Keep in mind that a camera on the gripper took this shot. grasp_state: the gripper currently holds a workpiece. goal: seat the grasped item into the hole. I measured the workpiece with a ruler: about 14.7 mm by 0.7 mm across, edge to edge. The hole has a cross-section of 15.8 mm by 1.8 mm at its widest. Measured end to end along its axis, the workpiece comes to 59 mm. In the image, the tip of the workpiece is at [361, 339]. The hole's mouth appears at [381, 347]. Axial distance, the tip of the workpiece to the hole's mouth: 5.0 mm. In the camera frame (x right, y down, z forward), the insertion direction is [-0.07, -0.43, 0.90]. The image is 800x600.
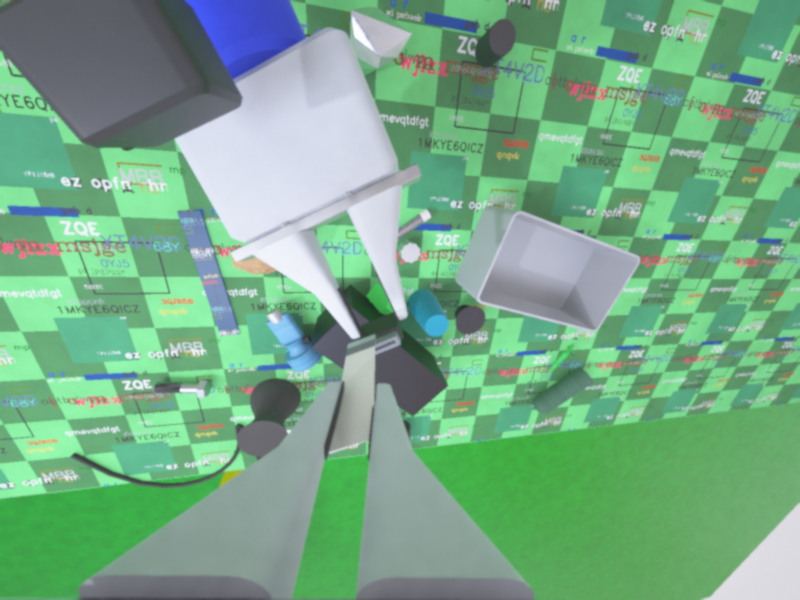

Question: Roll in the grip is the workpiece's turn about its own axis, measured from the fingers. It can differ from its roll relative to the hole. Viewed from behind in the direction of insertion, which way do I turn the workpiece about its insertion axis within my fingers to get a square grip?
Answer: Clockwise
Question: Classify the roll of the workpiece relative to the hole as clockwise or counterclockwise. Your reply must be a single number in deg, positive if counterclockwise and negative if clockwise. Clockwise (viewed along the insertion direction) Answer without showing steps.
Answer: -2
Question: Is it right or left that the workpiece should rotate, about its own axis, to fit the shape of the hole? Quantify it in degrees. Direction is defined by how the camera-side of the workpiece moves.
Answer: left, 2°
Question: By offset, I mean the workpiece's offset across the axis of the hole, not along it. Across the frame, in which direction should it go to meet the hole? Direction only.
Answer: right
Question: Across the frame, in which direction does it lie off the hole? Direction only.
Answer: left
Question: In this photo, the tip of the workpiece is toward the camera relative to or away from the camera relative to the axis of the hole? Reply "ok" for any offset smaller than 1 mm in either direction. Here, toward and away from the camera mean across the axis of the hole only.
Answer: toward
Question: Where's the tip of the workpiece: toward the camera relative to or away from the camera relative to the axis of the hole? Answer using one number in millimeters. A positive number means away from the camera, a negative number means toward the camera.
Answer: -8
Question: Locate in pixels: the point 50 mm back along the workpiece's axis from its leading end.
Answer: [353, 422]
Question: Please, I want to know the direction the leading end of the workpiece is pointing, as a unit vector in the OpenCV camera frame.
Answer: [-0.07, -0.43, 0.90]
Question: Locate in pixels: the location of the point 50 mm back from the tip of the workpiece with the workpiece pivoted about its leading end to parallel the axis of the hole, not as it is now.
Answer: [353, 422]
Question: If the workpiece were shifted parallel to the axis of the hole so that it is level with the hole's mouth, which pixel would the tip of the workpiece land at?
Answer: [362, 334]
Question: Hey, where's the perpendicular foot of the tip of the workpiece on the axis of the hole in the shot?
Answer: [381, 352]
